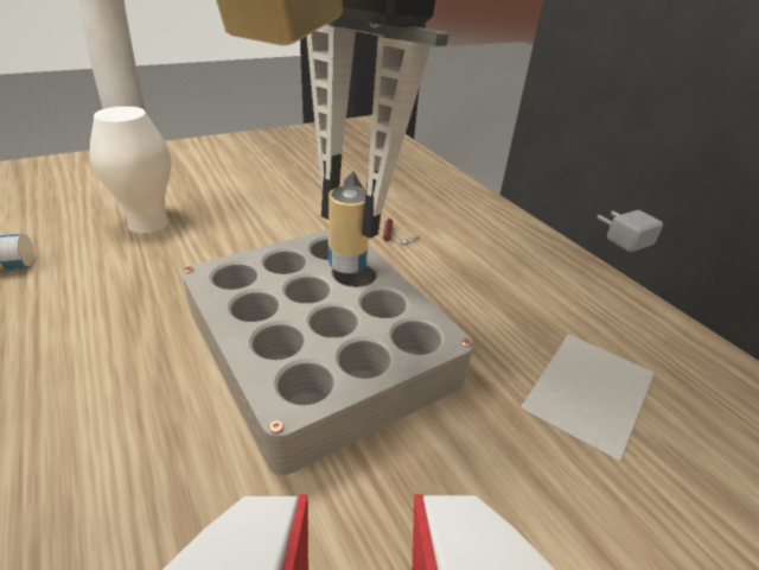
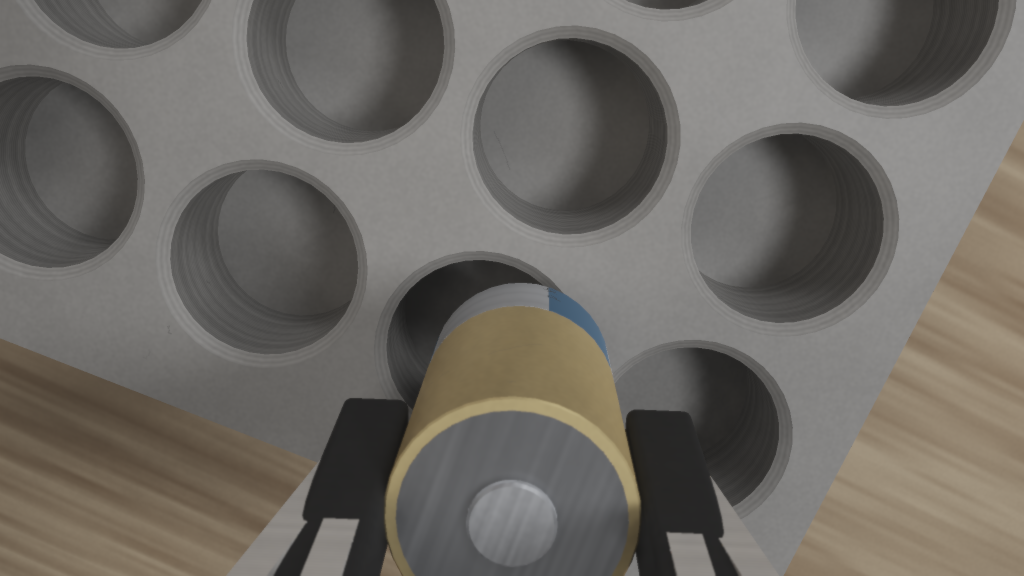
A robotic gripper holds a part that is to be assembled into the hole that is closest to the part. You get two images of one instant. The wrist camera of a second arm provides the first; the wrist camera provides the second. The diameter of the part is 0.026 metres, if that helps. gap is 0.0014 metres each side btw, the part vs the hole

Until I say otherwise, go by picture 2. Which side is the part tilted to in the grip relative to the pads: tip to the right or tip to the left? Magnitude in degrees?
0°
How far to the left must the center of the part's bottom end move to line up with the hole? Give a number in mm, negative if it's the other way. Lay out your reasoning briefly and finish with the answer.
Tip at (521, 367), hole at (478, 354)
Gap along the axis ≈ 5.4 mm
Pushed straight in, it lands at (521, 357)
Its miss has a component of 43.0 px to the right
Scale that way ≈ 6.52 px/mm
Offset = 43.0 / 6.52 = 6.6 mm
Final answer: 6.6
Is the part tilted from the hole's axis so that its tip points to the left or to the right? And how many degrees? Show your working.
Tip at (521, 367)
50 mm back along its center line: (511, 520)
If it were straight, that would be at (516, 517)
The difference has a component of 3.9 px to the left
At about 9.98 px/mm, that's 3.9 / 9.98 = 0.4 mm
Its rear end leans asin(0.4 / 50) = 0° that way
Final answer: 0°
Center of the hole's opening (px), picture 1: (355, 272)
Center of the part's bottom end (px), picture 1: (348, 262)
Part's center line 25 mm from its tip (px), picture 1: (349, 230)
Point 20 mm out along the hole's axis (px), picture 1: (356, 247)
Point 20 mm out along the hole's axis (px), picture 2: (470, 396)
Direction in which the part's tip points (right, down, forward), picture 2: [0.03, -0.23, 0.97]
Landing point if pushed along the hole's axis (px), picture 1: (347, 269)
